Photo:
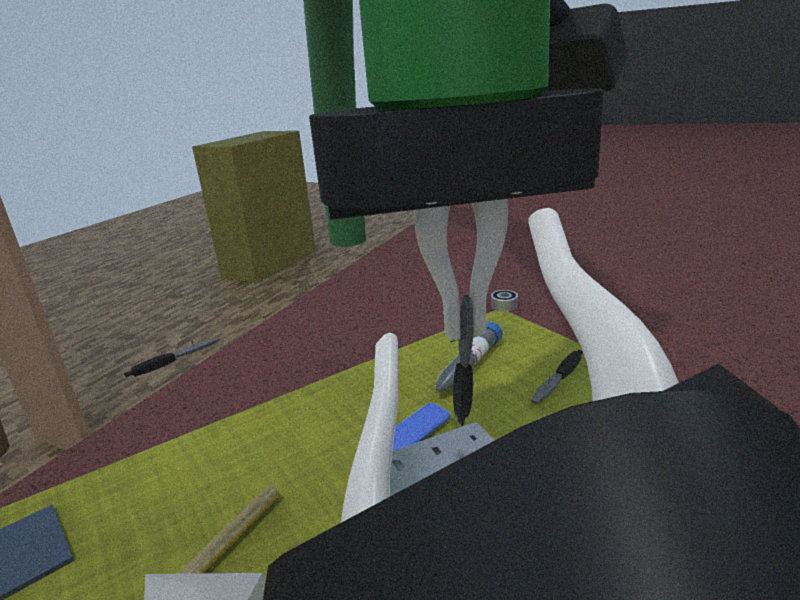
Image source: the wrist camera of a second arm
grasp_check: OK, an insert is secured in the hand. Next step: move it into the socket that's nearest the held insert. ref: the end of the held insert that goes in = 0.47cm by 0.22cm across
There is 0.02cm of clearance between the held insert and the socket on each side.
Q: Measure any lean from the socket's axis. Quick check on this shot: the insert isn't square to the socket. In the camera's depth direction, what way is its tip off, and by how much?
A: Away from the camera, 6°
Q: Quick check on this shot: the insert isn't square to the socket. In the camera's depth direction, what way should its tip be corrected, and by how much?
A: Toward the camera, 6°
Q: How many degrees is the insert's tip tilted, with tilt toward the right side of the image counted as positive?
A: -3°
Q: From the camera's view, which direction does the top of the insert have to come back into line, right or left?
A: Left
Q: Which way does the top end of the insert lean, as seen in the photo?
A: Right
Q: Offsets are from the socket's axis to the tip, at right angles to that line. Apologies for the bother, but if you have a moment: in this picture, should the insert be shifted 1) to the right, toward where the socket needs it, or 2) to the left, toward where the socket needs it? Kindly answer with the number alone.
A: 1
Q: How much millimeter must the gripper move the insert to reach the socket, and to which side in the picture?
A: 6.1 mm to the right
